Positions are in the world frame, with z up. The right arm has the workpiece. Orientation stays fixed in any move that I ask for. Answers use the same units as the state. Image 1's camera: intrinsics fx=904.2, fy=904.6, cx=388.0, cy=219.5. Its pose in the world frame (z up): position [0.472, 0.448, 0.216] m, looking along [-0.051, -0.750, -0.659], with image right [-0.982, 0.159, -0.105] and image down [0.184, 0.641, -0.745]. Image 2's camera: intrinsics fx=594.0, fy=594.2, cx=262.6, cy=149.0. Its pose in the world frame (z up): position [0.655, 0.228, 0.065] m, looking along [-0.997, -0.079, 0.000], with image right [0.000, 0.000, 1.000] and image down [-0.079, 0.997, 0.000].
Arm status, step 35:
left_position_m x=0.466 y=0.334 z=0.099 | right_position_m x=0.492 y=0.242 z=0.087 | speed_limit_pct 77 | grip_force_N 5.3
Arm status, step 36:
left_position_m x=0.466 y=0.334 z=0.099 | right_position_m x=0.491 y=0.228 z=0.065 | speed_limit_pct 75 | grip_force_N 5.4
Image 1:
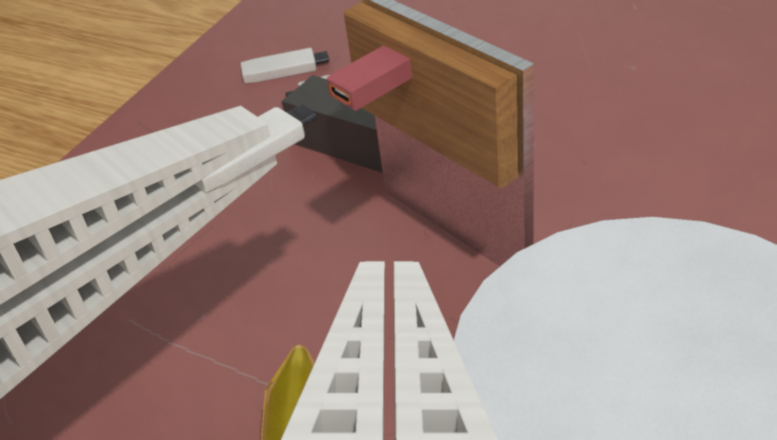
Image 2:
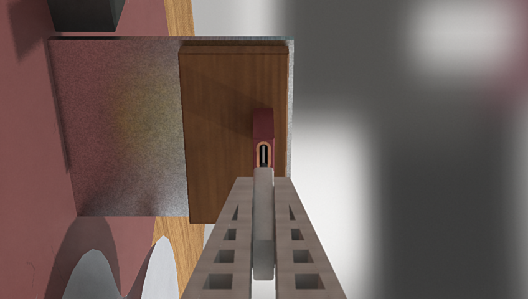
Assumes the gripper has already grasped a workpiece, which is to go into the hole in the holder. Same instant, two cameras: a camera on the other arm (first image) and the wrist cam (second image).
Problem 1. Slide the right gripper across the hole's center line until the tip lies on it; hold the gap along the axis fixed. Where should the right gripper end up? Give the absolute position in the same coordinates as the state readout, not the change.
x=0.491 y=0.228 z=0.065
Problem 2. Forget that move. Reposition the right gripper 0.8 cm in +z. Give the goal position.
x=0.491 y=0.228 z=0.073
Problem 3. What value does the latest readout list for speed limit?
75%
